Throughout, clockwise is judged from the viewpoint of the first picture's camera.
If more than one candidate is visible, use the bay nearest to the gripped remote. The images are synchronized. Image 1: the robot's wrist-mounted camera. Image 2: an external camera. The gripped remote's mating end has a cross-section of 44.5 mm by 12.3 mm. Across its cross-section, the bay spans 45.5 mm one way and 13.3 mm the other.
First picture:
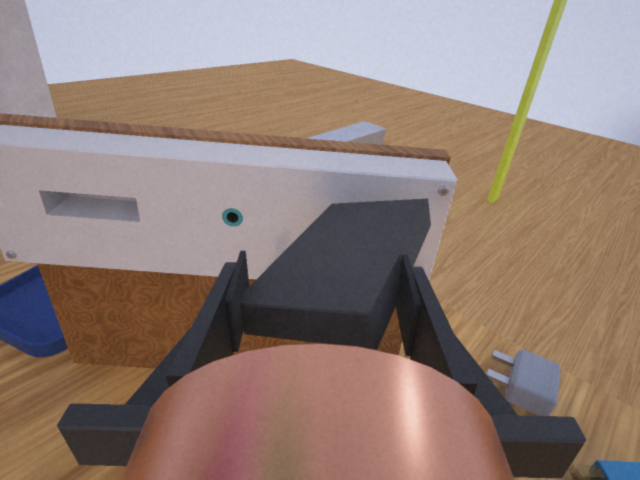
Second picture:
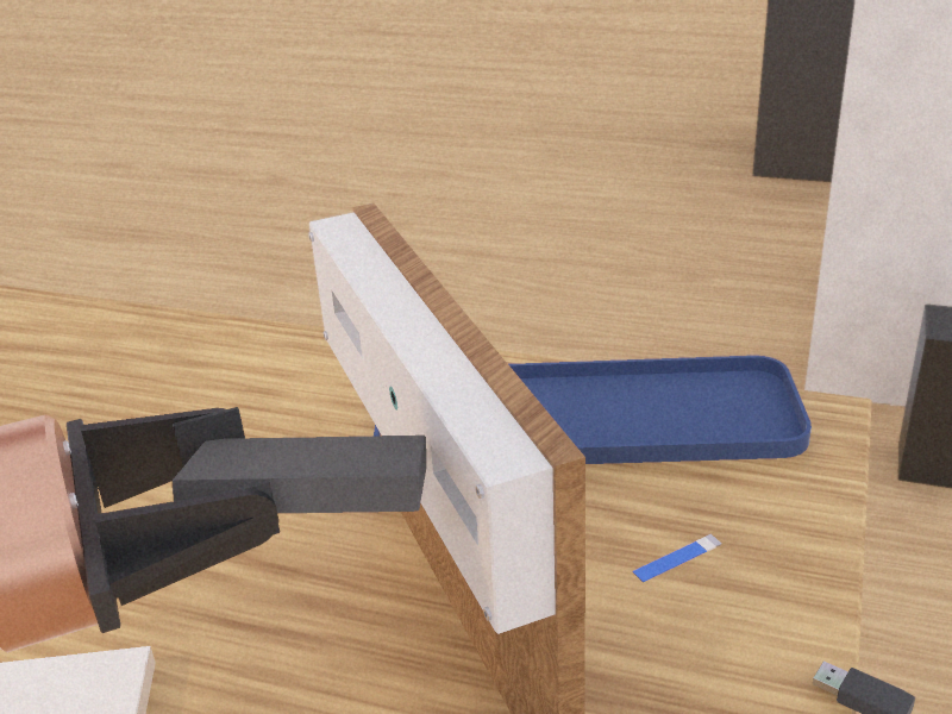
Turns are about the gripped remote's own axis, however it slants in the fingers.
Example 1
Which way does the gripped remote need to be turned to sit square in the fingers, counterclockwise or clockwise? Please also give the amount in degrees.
Clockwise, 14.1 degrees
